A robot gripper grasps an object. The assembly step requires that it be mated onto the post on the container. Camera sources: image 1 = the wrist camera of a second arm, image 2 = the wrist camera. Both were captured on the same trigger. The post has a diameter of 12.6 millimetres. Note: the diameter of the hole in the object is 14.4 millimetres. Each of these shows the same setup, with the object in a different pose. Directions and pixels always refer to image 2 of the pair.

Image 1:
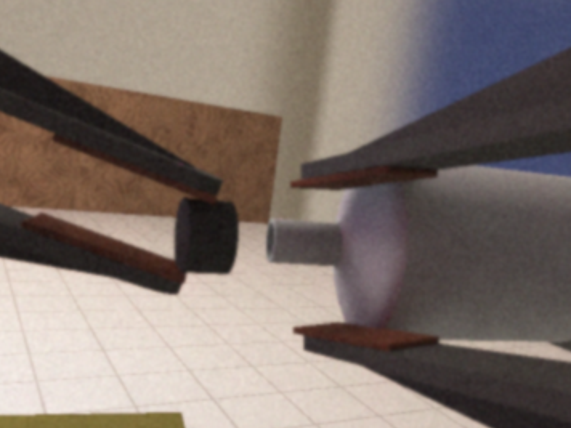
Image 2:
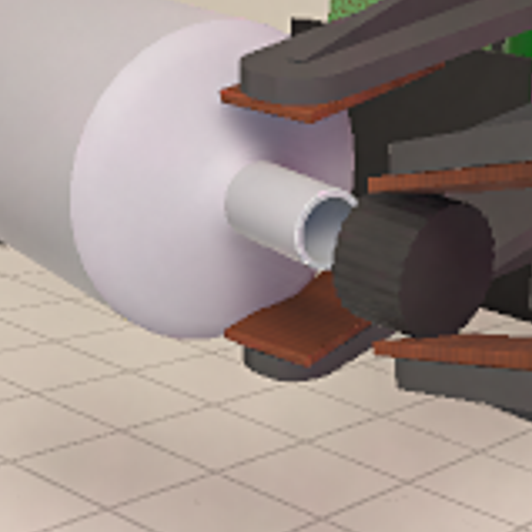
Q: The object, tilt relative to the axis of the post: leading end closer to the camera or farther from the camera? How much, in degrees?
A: 6° closer
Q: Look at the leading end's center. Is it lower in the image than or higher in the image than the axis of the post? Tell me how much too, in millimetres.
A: 0.2 mm higher
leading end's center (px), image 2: [382, 251]
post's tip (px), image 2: [330, 230]
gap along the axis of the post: 11.8 mm

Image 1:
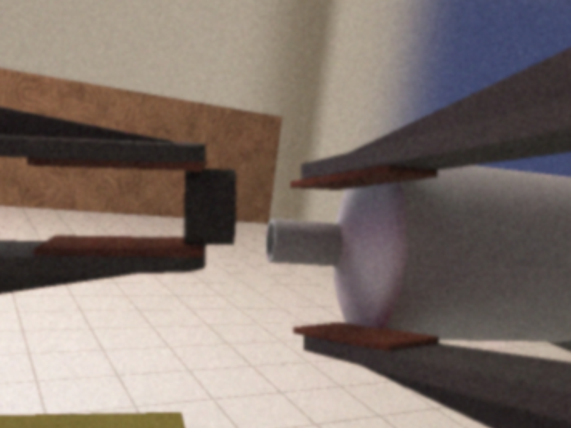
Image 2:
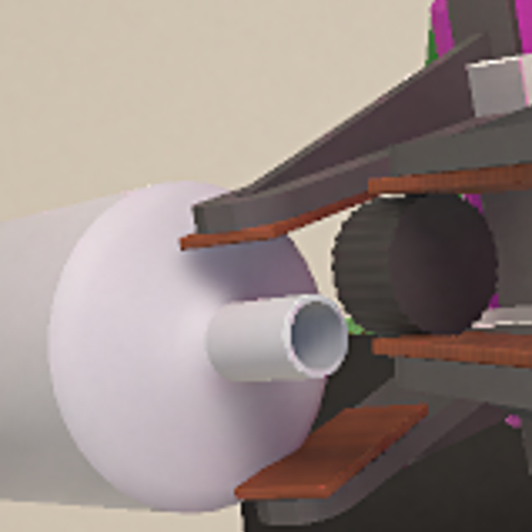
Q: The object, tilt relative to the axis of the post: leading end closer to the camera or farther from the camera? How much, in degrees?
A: 6° farther
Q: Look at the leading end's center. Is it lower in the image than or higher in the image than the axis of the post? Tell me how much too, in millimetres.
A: 9.0 mm higher
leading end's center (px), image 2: [387, 266]
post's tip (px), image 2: [317, 335]
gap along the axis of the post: 11.6 mm

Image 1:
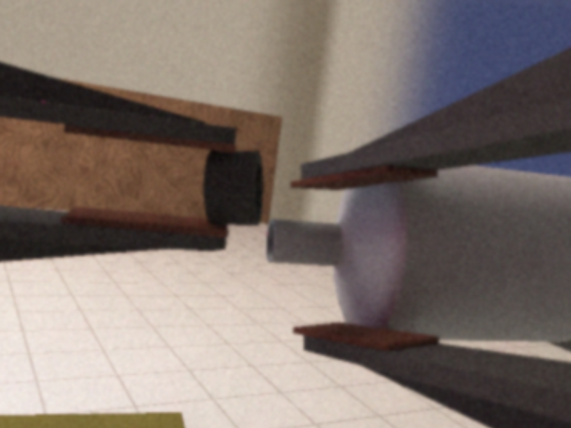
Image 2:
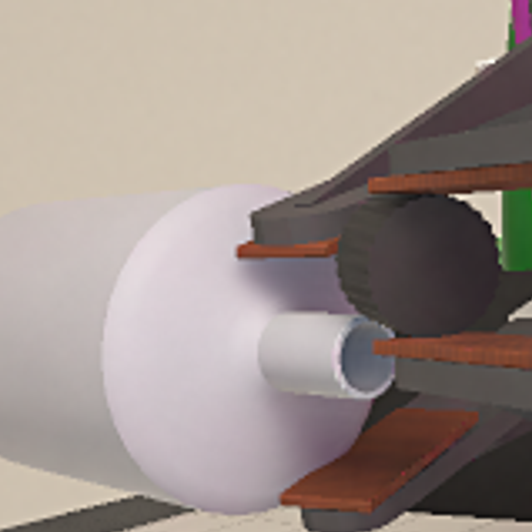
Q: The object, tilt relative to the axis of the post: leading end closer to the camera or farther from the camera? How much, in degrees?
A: 18° farther
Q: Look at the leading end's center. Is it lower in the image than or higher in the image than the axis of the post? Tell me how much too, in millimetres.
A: 14.7 mm higher
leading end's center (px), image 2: [400, 258]
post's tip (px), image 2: [367, 357]
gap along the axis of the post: 5.2 mm

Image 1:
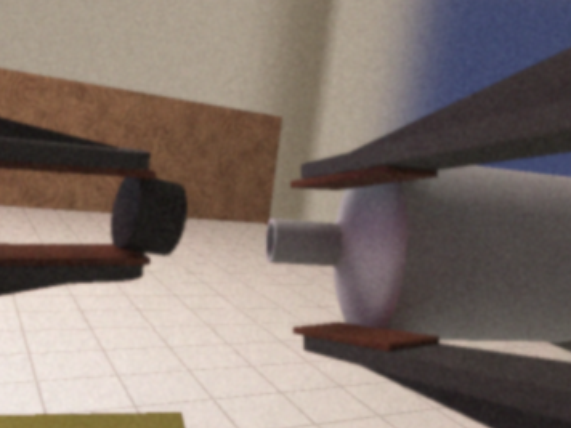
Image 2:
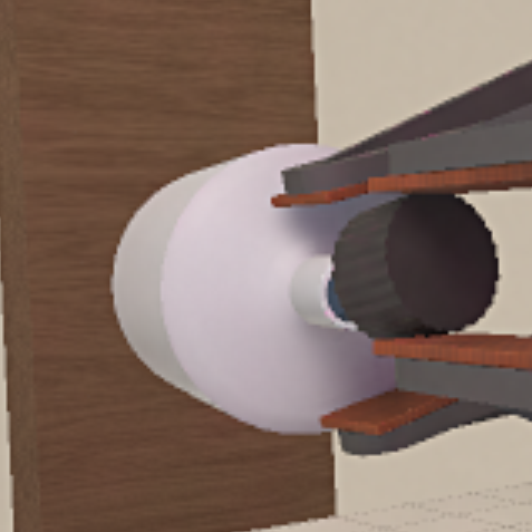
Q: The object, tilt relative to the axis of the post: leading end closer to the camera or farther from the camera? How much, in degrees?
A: 17° closer
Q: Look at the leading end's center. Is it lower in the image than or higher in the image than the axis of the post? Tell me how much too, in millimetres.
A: 2.9 mm higher
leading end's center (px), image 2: [389, 275]
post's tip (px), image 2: [356, 293]
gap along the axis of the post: 27.1 mm

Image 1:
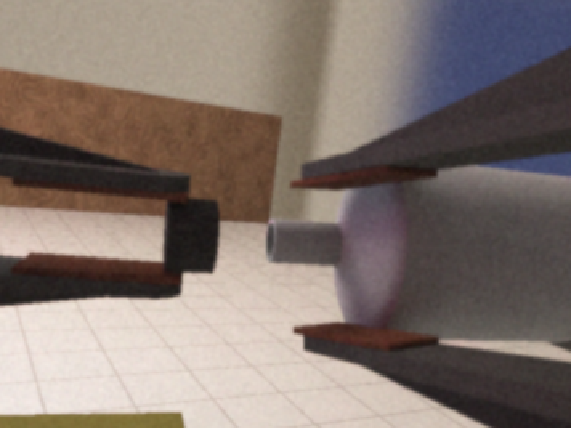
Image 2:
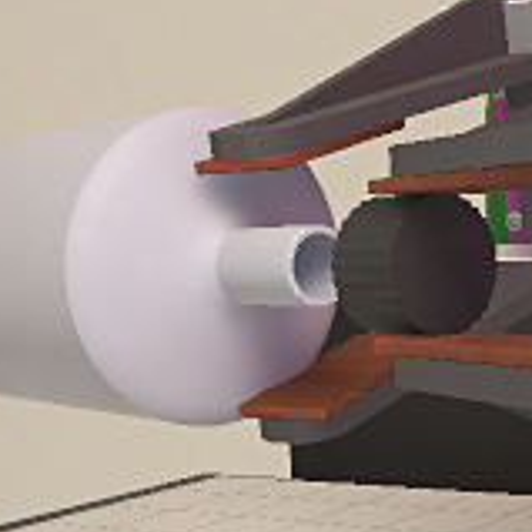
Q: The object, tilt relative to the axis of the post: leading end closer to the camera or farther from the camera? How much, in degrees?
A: 0°
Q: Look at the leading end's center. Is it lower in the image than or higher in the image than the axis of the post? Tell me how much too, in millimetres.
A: 0.0 mm
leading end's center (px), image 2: [385, 265]
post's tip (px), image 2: [320, 265]
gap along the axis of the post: 15.6 mm
